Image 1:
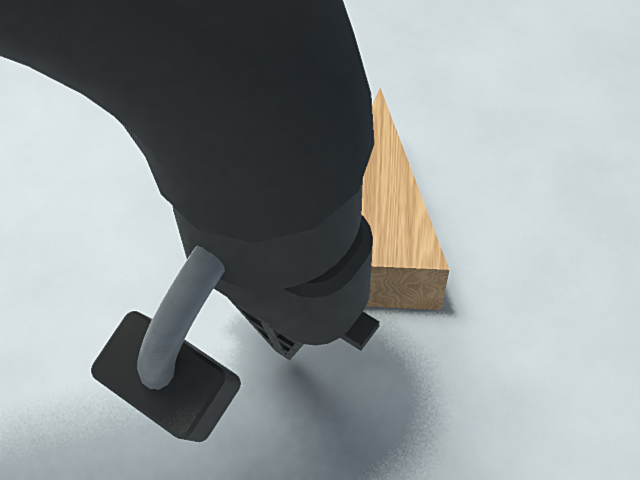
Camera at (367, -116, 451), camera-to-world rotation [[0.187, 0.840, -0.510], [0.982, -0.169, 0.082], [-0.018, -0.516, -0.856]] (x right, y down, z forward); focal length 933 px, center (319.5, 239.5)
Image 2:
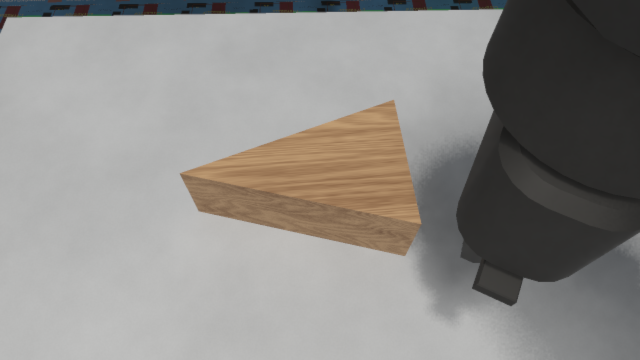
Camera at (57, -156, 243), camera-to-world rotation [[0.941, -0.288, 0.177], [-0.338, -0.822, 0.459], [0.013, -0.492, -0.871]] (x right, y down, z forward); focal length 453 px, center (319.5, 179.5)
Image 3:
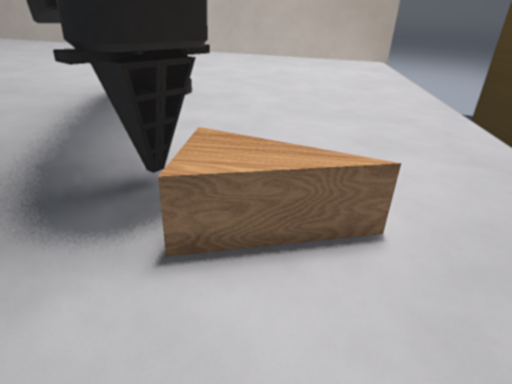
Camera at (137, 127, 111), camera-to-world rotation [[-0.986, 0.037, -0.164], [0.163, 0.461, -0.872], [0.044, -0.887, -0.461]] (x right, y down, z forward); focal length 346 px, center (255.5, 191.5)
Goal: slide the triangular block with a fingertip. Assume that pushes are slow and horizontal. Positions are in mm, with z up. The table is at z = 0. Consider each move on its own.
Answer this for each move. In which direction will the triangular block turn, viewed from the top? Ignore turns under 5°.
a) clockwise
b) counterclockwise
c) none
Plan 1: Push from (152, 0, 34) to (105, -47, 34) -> a
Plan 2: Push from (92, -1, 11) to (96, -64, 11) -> b
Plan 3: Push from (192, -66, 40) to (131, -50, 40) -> c
